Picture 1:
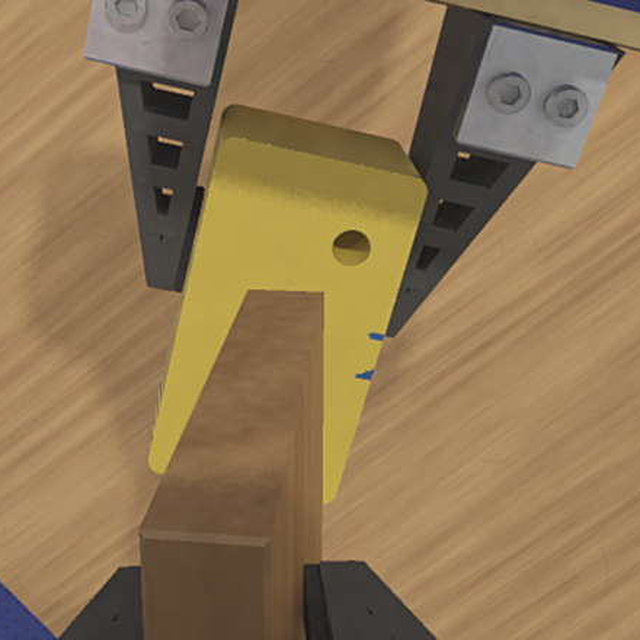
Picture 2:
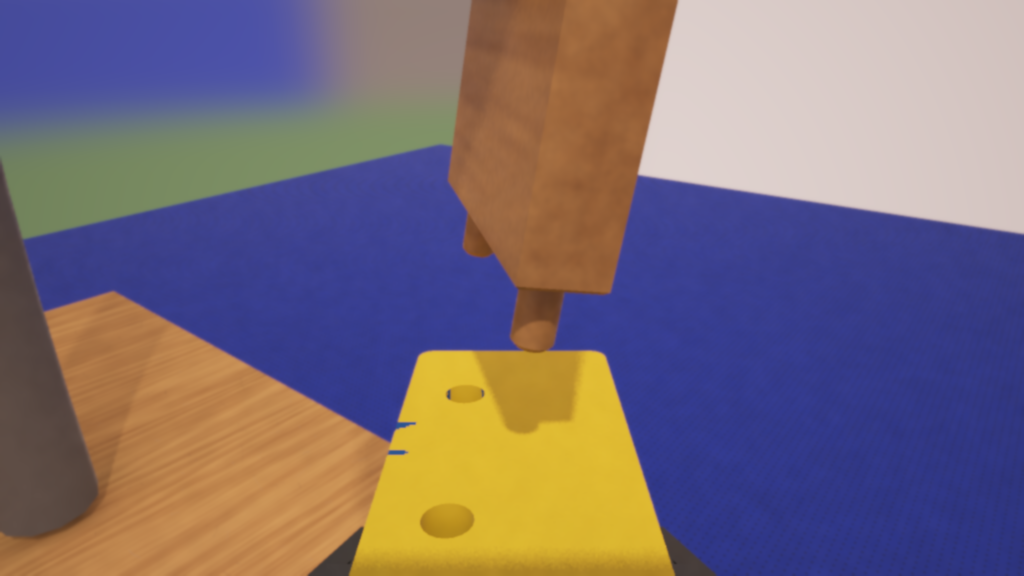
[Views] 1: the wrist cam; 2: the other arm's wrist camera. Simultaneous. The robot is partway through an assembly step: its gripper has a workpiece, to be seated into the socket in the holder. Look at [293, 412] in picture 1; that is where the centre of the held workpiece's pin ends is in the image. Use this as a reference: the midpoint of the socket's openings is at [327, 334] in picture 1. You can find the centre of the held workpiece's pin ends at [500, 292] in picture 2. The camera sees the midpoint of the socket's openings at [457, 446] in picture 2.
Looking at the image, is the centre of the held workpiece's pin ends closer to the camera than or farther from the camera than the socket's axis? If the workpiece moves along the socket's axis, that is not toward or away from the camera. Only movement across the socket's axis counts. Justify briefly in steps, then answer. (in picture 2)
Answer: Picture 2: tip at [500, 292], socket at [457, 446]
Picture 1: tip at [293, 412], socket at [327, 334]
Let g be the gap along the axis, d the offset away from picture 2's camera, and s the offset to the right in picture 2
s ≈ 5.2 mm
In picture 2 it looks 16.7 mm out along the axis: 0.85 g + 0.53 d - 0.02 s = 16.7
In picture 1 it looks 8.6 mm out along the axis: 0.44 g + 0.84 d - 0.32 s = 8.6
Solving: g = 18.0 mm, d = 2.8 mm
So: farther
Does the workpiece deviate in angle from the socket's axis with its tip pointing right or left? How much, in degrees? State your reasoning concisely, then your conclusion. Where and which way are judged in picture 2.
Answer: Tip at [500, 292]
30 mm back along its center line: [548, 7]
If it were straight, that would be at [498, 3]
The difference has a component of 49.3 px right
At about 10.22 px/mm, that's 49.3 / 10.22 = 4.8 mm
Its back end leans asin(4.8 / 30) = 9° that way, so its tip points left
So: 9 degrees left
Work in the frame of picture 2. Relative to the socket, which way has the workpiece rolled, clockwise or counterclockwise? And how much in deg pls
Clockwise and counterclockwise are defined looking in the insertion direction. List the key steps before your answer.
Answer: Across its tip, its midline runs from [482, 291] to [517, 293]
Matched to the socket, that would run from [482, 289] to [518, 295]
So it's rolled about 14° counterclockwise
So: 14 degrees counterclockwise
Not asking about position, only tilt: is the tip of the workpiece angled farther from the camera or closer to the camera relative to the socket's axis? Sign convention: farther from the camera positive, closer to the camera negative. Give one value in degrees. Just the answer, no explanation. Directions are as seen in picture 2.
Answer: 3
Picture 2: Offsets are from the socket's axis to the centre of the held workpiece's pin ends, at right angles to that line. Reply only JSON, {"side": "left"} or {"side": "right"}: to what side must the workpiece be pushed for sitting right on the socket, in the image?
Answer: {"side": "left"}
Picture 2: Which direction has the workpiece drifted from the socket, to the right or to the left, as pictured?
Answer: It has drifted to the right.
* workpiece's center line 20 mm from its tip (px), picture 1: [273, 497]
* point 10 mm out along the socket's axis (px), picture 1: [333, 367]
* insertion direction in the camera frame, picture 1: [-0.01, -0.32, 0.95]
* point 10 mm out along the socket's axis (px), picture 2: [455, 368]
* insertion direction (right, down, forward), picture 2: [0.00, 0.95, 0.32]
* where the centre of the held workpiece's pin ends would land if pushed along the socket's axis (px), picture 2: [501, 432]
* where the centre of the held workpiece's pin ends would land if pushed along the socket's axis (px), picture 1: [286, 347]
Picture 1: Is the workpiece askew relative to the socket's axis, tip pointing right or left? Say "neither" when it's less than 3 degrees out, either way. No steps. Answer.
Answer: right
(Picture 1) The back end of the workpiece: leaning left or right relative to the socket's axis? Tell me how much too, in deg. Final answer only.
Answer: 8 degrees left
